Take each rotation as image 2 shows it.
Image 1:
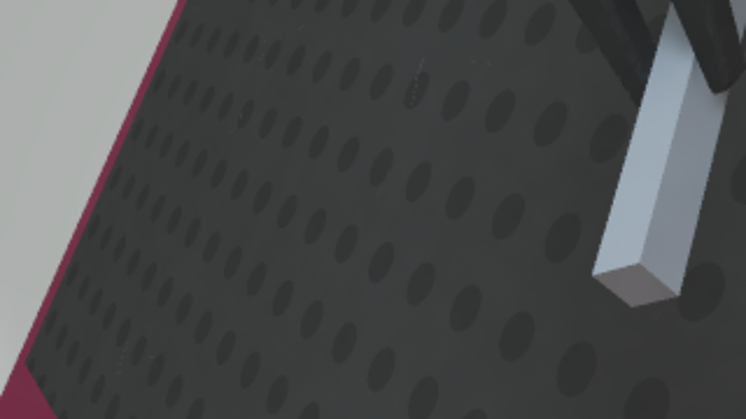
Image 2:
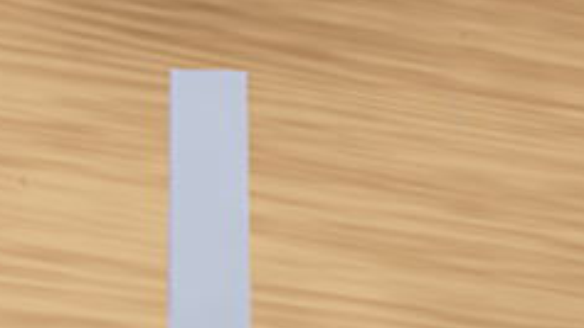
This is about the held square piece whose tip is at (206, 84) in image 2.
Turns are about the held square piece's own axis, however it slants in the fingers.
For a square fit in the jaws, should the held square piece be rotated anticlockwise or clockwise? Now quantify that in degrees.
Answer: anticlockwise, 4°
